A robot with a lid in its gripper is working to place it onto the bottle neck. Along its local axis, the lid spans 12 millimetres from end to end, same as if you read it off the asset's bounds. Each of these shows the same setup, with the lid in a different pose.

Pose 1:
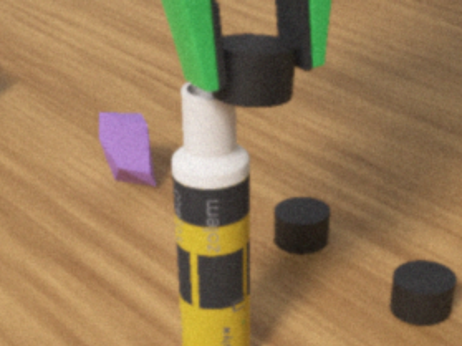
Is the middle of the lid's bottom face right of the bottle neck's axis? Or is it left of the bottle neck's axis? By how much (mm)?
right, 10.6 mm

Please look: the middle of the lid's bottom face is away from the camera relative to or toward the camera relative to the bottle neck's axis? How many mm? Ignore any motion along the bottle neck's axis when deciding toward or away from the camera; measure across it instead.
toward, 9.3 mm

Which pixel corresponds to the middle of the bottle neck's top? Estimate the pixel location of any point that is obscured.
(208, 87)

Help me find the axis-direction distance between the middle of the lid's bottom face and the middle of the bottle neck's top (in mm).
1.4 mm

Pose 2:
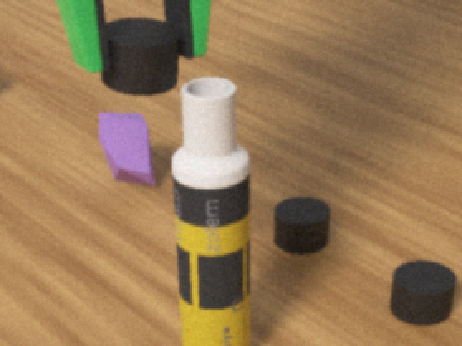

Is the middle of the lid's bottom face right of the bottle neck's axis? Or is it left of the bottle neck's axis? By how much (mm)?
left, 17.5 mm

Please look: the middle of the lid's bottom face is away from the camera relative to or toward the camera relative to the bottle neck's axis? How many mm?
away, 4.2 mm

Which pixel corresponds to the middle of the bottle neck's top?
(208, 87)

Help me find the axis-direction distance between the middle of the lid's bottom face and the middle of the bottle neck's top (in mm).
1.3 mm

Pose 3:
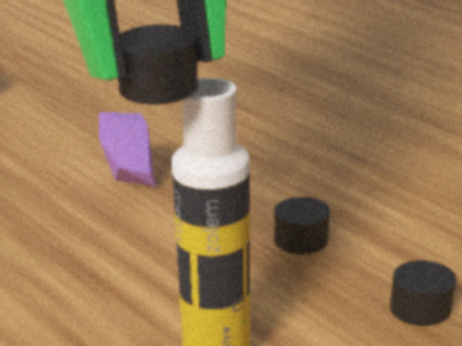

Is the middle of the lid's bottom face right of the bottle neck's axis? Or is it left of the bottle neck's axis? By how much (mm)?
left, 12.5 mm

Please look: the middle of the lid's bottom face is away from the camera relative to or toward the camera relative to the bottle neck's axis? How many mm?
toward, 5.3 mm

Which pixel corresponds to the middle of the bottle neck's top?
(208, 87)

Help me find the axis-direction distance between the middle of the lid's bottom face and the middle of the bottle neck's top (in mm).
2.6 mm

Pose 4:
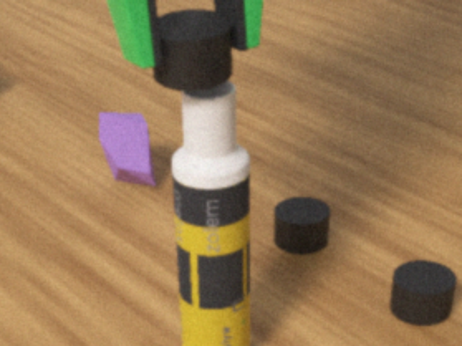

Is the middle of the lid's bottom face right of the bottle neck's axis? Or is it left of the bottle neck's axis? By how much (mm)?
left, 3.8 mm

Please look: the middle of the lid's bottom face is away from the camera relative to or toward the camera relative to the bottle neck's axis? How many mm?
toward, 1.9 mm

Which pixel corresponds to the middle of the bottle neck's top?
(208, 87)

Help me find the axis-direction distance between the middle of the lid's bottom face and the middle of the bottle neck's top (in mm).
4.4 mm

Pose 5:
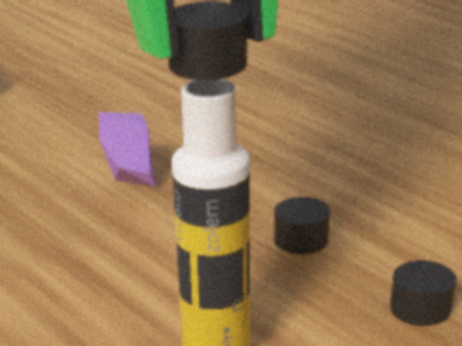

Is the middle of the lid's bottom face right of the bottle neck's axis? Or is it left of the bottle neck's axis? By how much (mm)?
0.0 mm

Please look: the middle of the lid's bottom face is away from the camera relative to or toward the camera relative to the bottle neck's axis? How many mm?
0.0 mm

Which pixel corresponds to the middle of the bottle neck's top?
(208, 87)

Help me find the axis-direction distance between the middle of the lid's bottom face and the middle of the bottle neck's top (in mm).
5.8 mm

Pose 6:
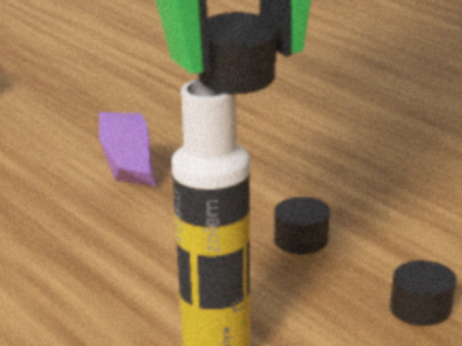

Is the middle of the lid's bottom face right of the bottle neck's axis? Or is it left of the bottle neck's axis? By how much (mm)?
right, 7.1 mm

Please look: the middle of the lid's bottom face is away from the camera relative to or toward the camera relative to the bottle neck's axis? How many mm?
away, 4.3 mm

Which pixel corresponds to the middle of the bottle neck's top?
(208, 87)

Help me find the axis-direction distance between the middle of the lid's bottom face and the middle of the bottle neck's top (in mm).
1.0 mm

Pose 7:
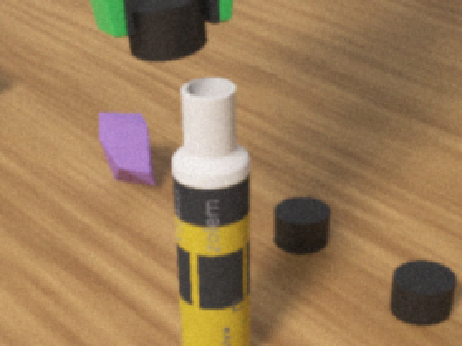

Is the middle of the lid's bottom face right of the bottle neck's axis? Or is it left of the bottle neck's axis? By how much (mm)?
left, 9.6 mm

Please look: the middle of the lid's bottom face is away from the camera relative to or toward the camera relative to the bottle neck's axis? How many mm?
away, 6.5 mm

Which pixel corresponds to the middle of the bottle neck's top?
(208, 87)

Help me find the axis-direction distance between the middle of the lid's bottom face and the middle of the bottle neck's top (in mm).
8.7 mm

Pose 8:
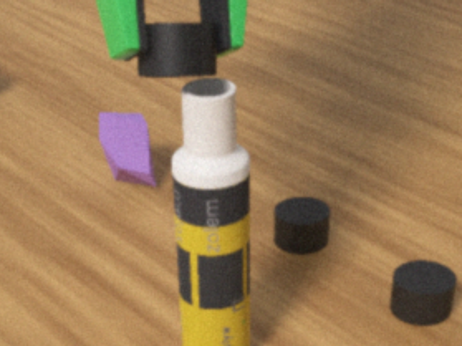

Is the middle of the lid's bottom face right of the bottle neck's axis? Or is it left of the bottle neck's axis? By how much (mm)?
left, 7.8 mm

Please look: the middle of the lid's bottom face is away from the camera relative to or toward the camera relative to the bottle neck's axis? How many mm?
away, 0.1 mm

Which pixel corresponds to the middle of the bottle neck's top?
(208, 87)

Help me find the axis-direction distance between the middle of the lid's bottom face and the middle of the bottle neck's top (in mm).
3.4 mm
